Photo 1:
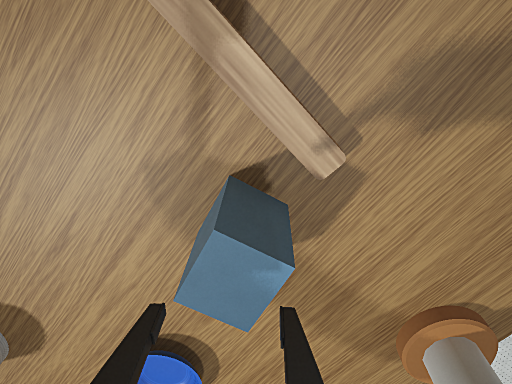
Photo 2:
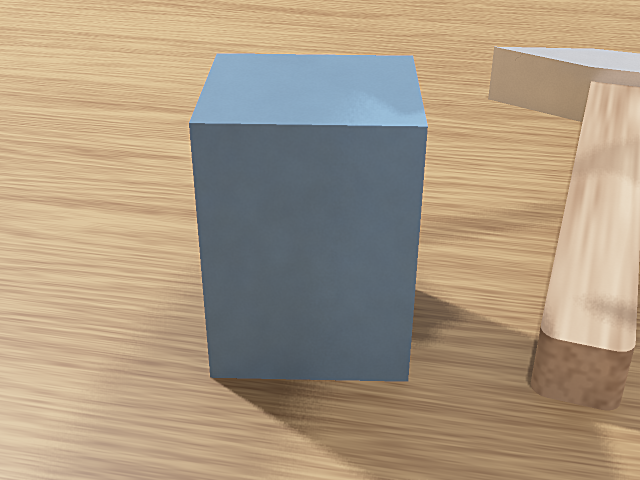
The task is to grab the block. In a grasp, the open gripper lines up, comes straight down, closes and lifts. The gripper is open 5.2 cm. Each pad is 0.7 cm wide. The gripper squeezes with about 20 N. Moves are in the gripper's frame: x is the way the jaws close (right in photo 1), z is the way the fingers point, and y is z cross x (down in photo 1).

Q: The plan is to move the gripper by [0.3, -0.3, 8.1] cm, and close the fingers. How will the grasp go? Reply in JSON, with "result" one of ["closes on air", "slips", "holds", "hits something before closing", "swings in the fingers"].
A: {"result": "slips"}

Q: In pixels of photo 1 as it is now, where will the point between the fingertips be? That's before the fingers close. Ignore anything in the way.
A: [241, 218]

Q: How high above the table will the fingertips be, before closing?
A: 5.8 cm
